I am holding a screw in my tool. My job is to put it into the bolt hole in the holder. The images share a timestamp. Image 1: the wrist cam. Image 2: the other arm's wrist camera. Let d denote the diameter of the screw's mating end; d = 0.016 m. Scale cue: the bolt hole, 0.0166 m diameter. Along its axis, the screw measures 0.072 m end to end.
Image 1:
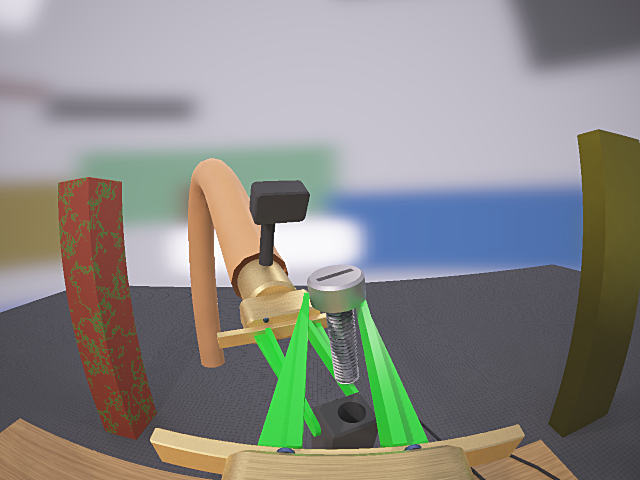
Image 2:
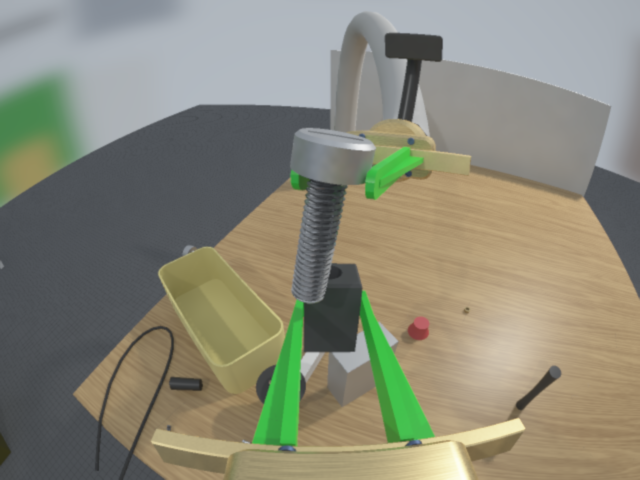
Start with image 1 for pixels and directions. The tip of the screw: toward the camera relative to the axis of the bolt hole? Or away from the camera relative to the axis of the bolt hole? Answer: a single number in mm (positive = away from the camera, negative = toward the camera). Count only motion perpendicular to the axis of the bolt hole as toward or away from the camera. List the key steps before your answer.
Image 1: leading end at [346, 376], bolt hole at [351, 412]
Image 2: leading end at [307, 293], bolt hole at [327, 272]
Let g be the gap along the axis, d the offset away from image 1's camera, and s the offset to the right in image 1
s ≈ -6.2 mm
In image 1 it looks 22.4 mm out along the axis: 0.64 g + 0.77 d + 0.02 s = 22.4
In image 2 it looks -10.3 mm out along the axis: 0.88 g - 0.41 d + 0.25 s = -10.3
Solving: g = 2.7 mm, d = 27.0 mm
So: 27.0
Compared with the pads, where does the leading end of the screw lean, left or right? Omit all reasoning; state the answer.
right
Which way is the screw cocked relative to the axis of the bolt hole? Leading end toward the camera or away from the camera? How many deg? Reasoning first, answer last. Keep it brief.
If it were straight, the screw would be seen about 46° from end-on
It's seen about 47° from end-on
Its tail end leans 47 - 46 = 1° away from the camera, so its leading end points toward the camera
So: toward, 1 degree
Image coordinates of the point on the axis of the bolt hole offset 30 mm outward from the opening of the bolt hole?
[358, 376]
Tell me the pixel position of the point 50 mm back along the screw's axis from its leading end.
[339, 311]
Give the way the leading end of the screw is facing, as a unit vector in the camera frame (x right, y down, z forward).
[0.14, 0.95, 0.26]
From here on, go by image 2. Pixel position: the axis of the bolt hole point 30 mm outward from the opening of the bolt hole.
[329, 219]
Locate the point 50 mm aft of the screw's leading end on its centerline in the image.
[326, 191]
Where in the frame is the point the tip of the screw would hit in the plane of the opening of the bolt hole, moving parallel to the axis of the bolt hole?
[307, 297]
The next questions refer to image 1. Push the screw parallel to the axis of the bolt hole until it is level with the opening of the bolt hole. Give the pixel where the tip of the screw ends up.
[346, 379]
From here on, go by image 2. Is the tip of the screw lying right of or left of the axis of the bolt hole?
left
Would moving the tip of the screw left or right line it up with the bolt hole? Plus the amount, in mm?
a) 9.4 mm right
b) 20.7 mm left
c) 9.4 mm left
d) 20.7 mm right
a
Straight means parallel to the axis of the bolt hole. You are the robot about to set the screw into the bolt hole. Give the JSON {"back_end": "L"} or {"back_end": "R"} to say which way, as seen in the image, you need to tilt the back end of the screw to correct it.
{"back_end": "L"}
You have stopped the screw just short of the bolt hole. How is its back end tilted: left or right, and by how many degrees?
Right, 8°
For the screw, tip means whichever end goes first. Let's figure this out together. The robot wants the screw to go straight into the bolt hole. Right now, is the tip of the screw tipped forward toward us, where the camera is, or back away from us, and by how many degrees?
Back away from us, 5 degrees.
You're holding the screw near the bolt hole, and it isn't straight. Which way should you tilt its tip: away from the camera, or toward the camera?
toward
